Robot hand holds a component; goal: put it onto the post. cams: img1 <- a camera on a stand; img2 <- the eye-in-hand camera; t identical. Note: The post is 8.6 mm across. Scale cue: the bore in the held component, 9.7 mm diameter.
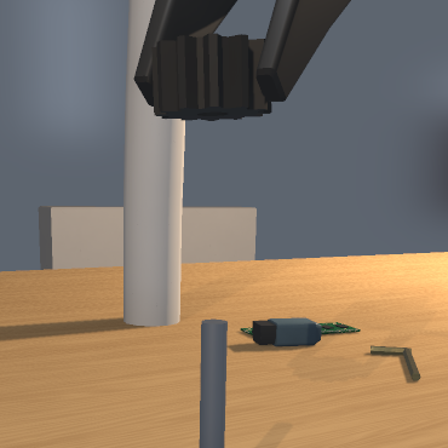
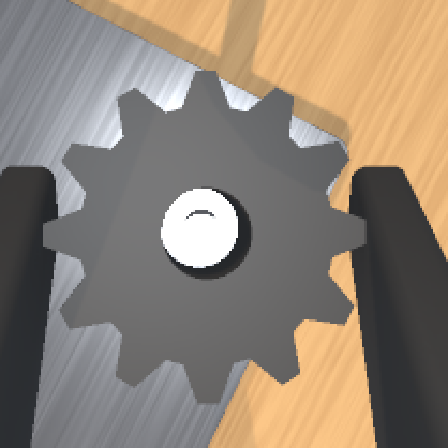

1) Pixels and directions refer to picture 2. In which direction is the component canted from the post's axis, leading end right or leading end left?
Left
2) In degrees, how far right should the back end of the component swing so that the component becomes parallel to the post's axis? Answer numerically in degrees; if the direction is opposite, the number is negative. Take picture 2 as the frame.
-3
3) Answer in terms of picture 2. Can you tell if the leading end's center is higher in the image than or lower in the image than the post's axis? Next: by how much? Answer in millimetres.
4 mm higher
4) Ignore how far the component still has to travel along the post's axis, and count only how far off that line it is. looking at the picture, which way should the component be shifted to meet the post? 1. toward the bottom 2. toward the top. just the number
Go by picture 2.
1
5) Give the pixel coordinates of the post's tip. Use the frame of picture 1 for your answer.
(214, 321)
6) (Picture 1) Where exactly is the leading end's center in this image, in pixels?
(212, 114)
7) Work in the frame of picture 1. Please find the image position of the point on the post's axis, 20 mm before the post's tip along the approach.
(215, 260)
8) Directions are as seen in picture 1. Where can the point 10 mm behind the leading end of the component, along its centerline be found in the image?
(212, 79)
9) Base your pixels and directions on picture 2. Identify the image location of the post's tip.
(201, 237)
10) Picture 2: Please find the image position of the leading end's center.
(199, 227)
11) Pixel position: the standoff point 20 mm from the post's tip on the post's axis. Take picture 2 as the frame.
(201, 243)
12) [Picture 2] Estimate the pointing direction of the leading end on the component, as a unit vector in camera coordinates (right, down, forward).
[-0.05, 0.17, 0.98]
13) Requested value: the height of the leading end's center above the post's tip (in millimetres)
64
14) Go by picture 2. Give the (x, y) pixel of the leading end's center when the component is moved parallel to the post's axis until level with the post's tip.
(199, 215)
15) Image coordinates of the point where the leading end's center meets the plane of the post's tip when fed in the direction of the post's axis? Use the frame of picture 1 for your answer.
(209, 323)
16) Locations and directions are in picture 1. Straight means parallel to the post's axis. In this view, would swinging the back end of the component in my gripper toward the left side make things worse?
Yes
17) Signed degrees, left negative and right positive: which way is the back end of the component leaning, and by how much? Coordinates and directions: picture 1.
-2°
